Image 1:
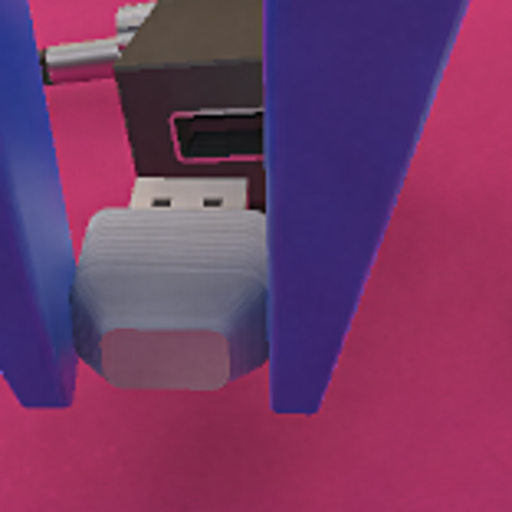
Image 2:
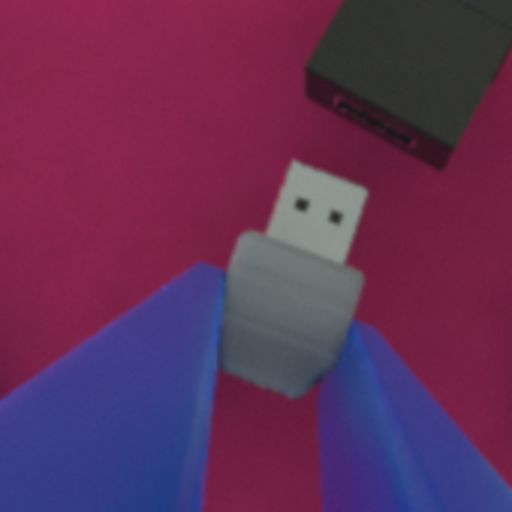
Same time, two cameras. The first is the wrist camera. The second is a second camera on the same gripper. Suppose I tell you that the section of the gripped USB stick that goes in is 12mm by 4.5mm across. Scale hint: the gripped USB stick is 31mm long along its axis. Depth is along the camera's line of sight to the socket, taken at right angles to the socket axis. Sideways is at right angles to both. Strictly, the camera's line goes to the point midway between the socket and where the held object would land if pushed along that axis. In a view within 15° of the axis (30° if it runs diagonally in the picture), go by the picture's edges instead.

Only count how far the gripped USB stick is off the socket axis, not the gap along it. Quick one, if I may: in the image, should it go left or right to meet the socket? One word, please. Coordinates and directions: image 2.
right

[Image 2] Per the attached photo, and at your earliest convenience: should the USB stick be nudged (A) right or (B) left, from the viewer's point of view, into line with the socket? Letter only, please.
A

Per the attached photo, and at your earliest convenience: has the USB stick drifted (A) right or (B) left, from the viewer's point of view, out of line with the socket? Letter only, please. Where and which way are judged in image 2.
B

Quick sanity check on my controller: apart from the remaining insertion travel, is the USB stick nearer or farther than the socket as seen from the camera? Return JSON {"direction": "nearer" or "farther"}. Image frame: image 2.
{"direction": "farther"}

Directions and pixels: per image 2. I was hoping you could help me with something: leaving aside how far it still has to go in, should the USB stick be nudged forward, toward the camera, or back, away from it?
forward

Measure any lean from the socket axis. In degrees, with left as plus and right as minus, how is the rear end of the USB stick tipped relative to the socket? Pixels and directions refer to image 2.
-10°
